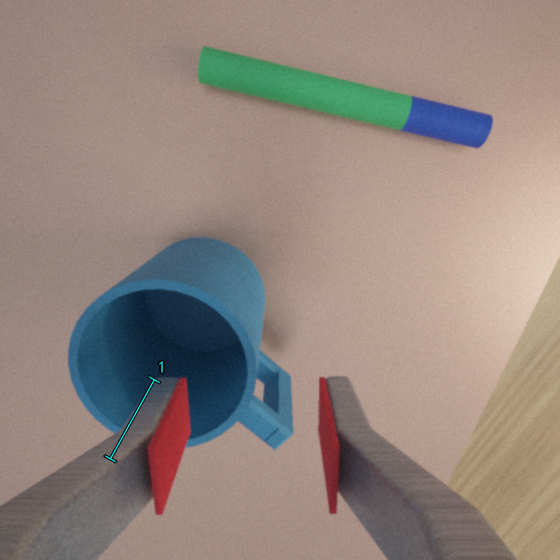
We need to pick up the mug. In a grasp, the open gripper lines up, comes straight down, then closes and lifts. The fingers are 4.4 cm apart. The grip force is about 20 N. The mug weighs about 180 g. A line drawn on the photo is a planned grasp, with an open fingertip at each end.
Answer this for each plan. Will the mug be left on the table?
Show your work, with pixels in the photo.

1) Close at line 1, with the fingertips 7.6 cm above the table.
Open fingertips: (110, 458) and (154, 379)
Way in: clear.
The fingers overlap it by 0.8 cm from their tips.
Width at the pads: 0.5 cm
Once gripped, the pads press on it about 5° from head-on.
Weight: about 180 g
Center of mass: (200, 330), 3.3 cm horizontally from the middle of where it's gripped
The pads can hold that.
Answer: No
